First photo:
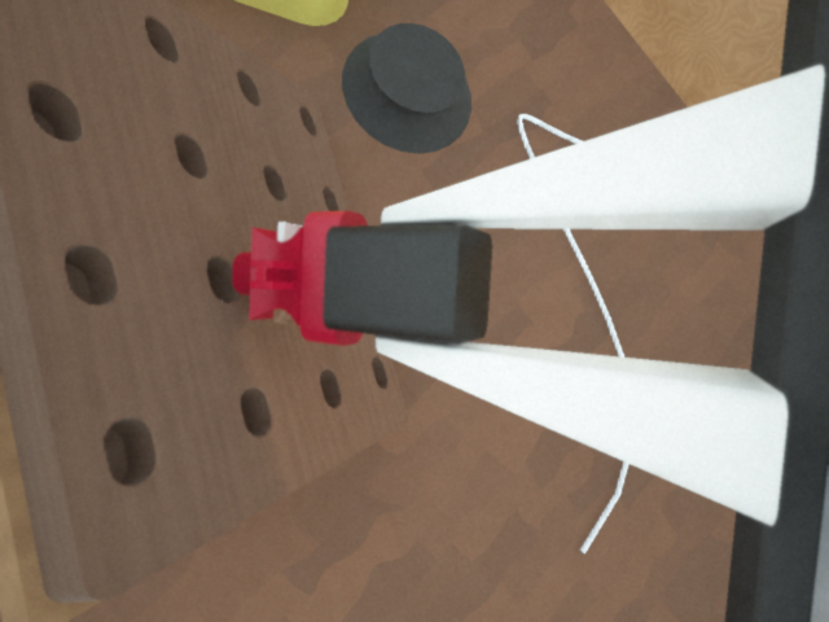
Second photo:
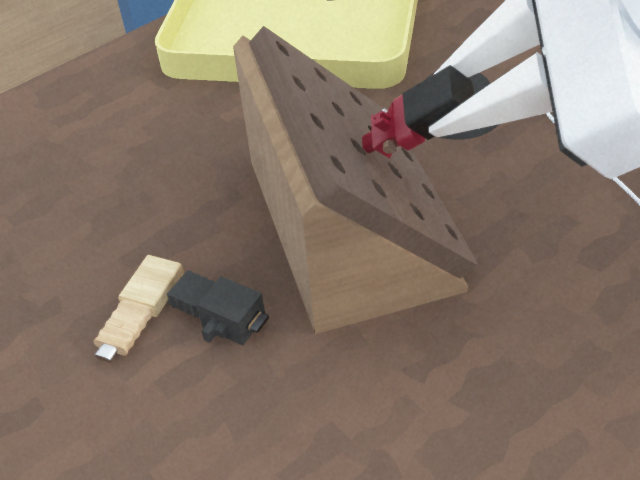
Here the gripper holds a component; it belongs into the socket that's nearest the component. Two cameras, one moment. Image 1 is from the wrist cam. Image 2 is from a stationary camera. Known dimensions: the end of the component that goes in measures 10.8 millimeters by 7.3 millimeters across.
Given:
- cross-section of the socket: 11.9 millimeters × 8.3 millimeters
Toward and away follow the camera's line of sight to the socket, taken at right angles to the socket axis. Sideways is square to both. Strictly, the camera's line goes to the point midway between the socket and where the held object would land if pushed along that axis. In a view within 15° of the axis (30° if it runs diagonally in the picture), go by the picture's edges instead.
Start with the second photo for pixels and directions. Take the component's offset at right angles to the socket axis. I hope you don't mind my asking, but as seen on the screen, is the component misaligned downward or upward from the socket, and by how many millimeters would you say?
Downward, 2.1 mm

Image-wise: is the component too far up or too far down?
Too far down

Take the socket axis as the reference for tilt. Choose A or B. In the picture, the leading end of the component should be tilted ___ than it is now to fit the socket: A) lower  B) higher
A

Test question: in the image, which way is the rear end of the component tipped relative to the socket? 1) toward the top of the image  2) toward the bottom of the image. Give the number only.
2

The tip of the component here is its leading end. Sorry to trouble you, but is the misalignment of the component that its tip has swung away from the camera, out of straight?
Yes

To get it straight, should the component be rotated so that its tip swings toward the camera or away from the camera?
Toward the camera

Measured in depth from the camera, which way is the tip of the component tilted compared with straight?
Away from the camera

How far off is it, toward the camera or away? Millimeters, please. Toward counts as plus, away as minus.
-2.7 mm

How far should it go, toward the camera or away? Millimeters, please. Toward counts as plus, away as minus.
+2.7 mm

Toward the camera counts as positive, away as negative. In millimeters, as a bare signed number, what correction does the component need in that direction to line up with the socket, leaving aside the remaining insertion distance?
2.7
